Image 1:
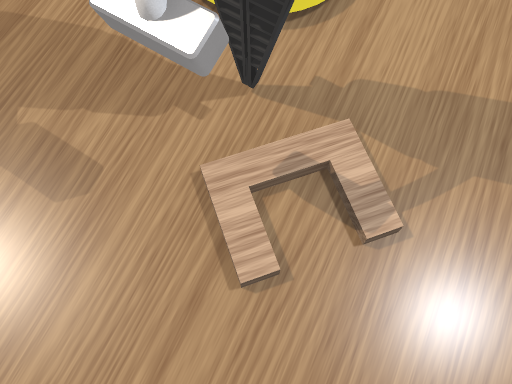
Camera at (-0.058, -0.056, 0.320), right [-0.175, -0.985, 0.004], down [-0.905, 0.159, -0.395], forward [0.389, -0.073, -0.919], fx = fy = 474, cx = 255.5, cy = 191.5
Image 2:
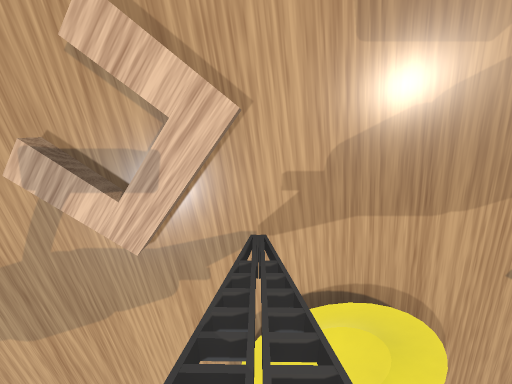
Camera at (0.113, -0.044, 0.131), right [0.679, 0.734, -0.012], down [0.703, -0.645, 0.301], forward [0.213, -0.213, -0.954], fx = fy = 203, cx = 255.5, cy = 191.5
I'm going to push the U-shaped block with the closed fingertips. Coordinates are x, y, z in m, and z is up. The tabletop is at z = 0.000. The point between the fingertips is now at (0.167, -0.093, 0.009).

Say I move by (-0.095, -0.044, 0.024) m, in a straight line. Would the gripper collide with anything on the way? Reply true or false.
false

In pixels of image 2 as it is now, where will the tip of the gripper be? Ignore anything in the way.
(69, 195)

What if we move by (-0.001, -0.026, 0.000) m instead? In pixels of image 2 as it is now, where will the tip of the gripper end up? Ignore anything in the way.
(230, 260)
